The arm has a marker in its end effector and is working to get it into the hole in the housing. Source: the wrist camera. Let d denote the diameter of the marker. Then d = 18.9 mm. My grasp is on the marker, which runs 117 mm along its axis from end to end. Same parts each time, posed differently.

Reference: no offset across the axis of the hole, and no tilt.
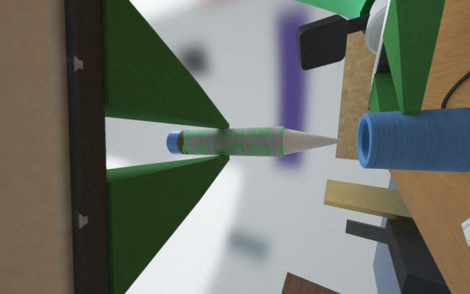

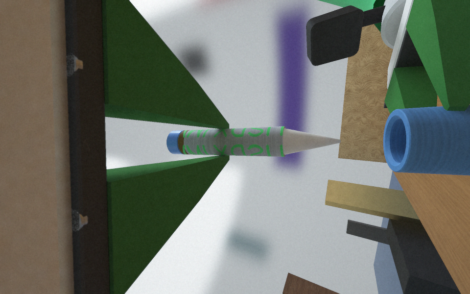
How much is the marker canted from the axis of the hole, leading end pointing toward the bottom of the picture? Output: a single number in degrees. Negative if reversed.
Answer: 0
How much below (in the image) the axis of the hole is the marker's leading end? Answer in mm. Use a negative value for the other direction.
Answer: 0
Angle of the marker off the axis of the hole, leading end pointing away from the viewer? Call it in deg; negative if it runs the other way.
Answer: 0

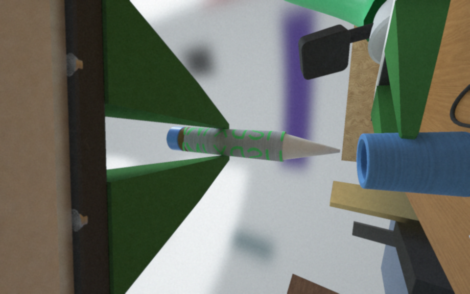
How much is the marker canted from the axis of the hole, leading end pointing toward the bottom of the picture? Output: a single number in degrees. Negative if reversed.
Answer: 4
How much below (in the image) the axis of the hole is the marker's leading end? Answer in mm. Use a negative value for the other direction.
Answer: -5
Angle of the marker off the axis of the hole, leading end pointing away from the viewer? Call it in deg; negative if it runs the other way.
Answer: 2

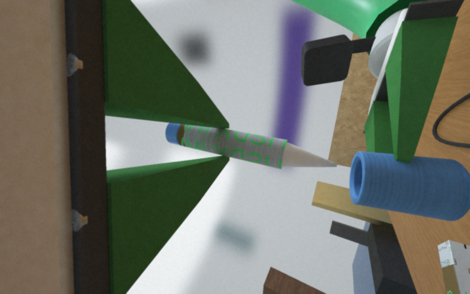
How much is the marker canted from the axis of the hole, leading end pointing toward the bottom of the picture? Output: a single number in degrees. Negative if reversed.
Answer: 6
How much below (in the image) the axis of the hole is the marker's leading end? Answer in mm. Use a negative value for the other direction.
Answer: -5
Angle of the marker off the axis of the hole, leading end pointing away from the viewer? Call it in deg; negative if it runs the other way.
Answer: 3

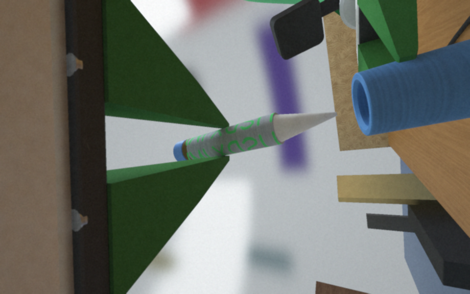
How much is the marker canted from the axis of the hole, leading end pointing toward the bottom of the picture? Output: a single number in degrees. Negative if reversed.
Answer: -1
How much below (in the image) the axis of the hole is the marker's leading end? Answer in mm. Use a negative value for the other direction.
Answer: 1
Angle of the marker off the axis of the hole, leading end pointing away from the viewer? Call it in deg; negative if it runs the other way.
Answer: -10

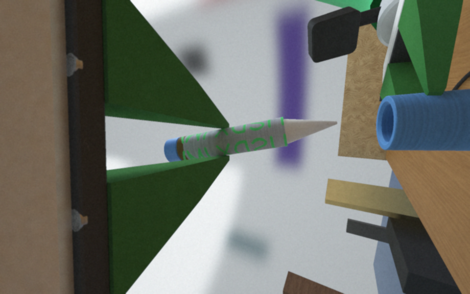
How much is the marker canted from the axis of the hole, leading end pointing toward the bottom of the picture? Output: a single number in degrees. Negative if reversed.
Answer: -8
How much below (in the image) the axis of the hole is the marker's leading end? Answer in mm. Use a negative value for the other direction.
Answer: -2
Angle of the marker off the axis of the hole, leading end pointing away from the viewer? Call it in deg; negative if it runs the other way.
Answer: 7

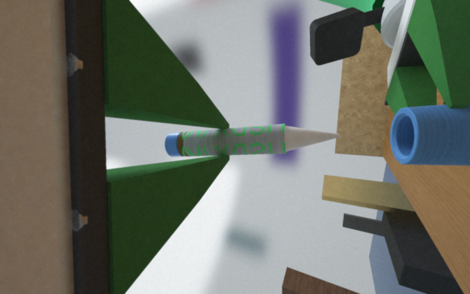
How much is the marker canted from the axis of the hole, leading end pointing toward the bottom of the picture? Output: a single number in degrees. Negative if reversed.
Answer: -2
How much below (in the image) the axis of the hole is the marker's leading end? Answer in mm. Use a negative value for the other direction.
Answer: -1
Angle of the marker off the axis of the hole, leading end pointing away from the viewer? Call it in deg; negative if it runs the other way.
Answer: 2

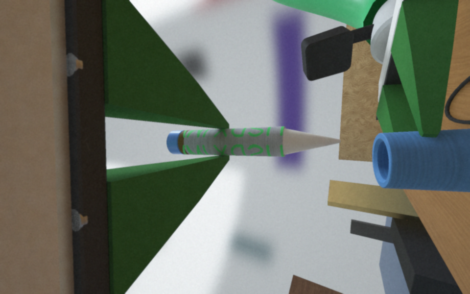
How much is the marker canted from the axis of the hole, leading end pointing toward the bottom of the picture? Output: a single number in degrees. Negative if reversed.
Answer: 2
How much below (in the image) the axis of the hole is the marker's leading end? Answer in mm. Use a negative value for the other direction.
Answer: -11
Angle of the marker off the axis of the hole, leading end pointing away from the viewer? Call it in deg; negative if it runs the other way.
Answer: 0
